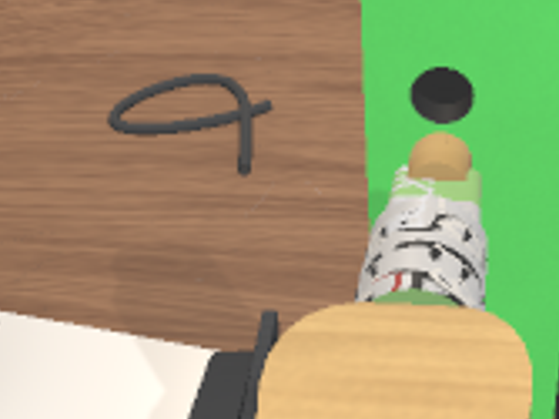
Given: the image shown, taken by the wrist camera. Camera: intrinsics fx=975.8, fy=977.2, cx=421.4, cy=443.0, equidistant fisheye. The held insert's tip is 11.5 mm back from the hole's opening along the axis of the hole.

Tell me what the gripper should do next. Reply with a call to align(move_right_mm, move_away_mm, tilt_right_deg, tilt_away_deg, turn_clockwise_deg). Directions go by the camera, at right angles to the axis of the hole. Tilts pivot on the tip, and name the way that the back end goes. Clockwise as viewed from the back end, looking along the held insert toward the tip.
align(-0.8, -1.9, 1, 5, 0)
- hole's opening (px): (442, 95)
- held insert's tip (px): (441, 159)
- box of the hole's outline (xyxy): [411, 68, 472, 122]
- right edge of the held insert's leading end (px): (472, 164)
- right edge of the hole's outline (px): (472, 99)
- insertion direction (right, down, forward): [0.08, -0.73, 0.68]
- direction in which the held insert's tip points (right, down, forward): [0.08, -0.66, 0.75]
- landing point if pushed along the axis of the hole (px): (447, 111)
